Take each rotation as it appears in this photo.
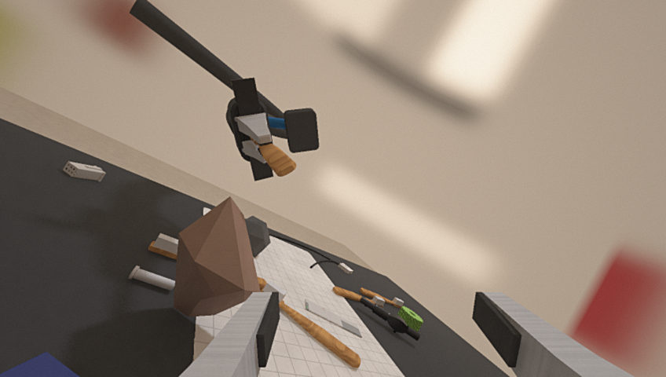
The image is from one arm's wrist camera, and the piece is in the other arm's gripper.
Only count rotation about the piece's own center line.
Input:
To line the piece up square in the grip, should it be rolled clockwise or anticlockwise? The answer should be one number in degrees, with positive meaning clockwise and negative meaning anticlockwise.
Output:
16.9
